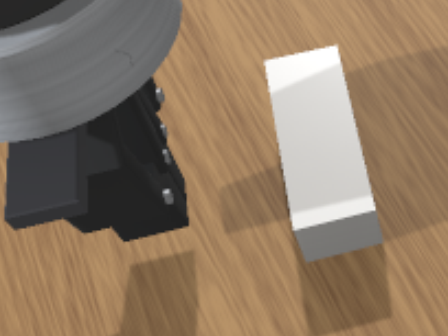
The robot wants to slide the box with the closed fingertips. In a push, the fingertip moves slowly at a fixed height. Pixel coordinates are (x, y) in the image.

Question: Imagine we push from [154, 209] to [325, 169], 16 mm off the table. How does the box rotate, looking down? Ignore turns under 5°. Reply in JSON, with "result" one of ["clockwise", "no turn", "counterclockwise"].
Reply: {"result": "counterclockwise"}

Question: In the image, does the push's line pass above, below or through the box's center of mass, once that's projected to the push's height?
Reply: Below it

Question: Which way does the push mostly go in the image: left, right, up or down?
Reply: right
